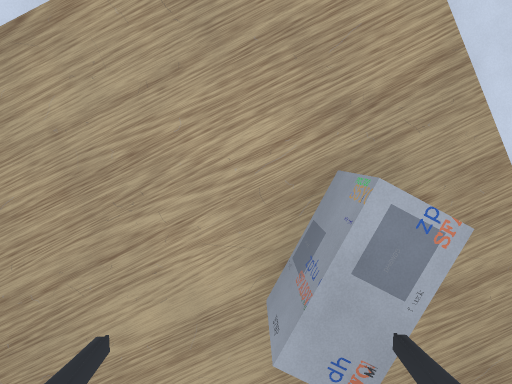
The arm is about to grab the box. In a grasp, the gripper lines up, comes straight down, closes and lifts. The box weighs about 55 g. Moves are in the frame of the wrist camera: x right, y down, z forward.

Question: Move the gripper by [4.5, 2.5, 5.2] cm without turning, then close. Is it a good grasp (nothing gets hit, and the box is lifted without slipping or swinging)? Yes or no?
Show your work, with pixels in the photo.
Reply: Open fingertips: [244, 346] and [439, 344]
Their height above the table: 2.6 cm
Way in: clear.
The fingers overlap it by 3.4 cm from their tips.
They meet a corner or a slope.
That's too steep for friction to hold.
Answer: No

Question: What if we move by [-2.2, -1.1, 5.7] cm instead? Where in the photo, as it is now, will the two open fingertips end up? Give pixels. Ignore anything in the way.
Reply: [115, 273] and [305, 272]

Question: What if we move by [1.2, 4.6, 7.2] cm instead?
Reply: [187, 365] and [362, 363]
